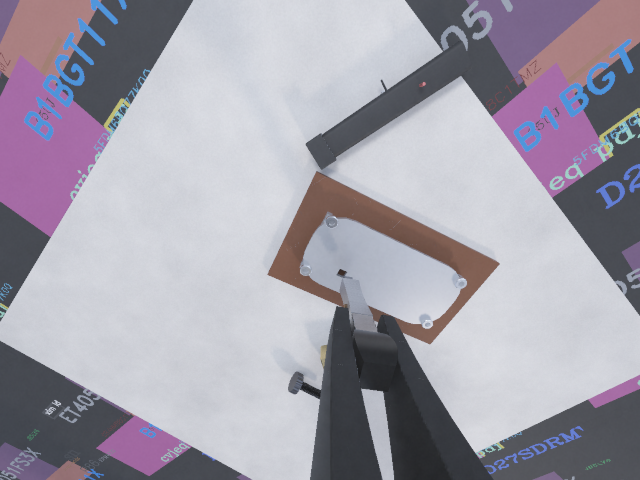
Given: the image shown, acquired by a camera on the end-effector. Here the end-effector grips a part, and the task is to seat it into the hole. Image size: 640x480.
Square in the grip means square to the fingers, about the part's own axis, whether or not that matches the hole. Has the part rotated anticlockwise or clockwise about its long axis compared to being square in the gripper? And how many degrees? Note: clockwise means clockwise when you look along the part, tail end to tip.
Can't tell exactly from this view: somewhere between 24° clockwise and 11° anticlockwise. A closer look or another angle would help.
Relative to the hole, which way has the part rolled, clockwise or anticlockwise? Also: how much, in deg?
Can't tell exactly from this view: somewhere between 15° clockwise and 20° anticlockwise. A closer look or another angle would help.
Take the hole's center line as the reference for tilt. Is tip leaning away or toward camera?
away
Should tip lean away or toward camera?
toward
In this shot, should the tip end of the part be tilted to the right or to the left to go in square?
It should be tilted to the right.
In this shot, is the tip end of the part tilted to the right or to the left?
It's tilted to the left.
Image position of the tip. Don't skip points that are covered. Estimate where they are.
(347, 280)
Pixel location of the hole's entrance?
(341, 273)
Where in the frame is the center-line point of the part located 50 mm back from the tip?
(363, 335)
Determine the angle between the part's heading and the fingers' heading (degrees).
9°
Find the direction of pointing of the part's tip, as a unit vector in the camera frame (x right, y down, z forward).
[-0.02, -0.25, 0.97]
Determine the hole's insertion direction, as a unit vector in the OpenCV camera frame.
[0.04, -0.38, 0.92]
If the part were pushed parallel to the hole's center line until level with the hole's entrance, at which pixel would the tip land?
(346, 272)
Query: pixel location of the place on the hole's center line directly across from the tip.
(342, 281)
